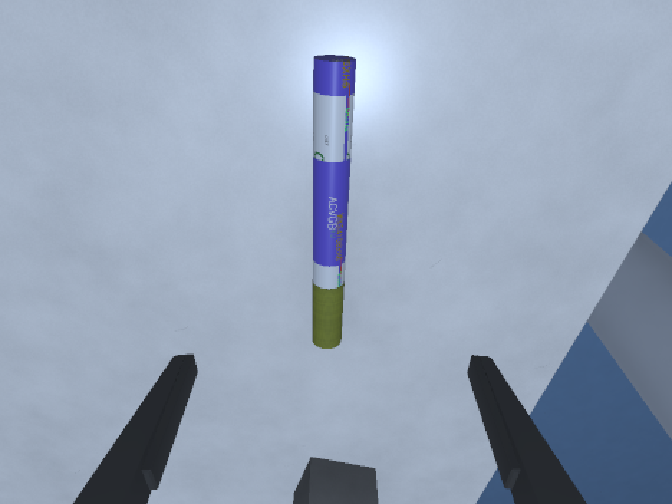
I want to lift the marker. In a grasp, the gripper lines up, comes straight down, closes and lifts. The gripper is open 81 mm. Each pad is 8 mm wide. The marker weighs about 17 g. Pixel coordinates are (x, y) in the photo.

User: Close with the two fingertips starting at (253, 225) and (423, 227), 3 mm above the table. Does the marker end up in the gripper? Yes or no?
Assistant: Yes
